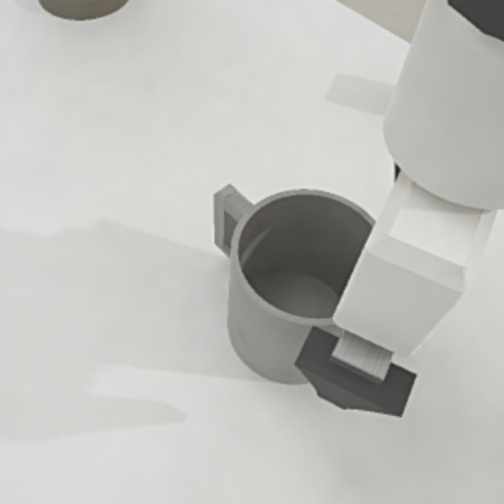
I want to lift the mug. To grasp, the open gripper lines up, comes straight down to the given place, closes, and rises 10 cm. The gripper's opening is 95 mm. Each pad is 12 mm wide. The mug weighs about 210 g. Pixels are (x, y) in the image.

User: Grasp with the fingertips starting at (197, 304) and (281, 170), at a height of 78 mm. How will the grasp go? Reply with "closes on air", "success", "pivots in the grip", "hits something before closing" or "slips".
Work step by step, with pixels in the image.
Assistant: Way in: clear.
The fingers overlap it by 6 mm from their tips.
They meet a corner or a slope.
That's too steep for friction to hold.
Answer: slips
